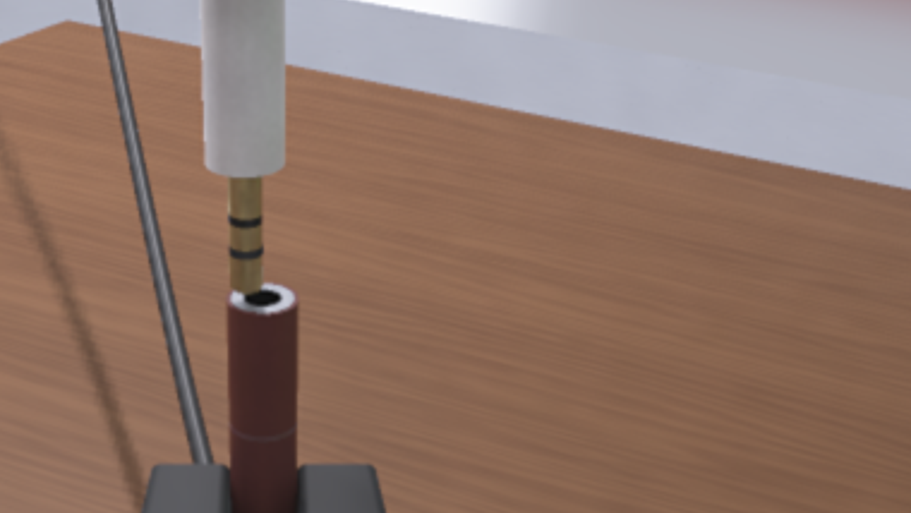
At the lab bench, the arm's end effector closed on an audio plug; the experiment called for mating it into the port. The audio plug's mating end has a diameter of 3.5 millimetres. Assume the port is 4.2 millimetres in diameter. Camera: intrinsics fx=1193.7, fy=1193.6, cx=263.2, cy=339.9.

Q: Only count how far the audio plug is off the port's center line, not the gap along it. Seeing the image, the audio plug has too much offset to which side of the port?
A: The left
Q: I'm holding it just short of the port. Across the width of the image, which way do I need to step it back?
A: To the right.
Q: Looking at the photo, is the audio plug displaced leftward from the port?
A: Yes
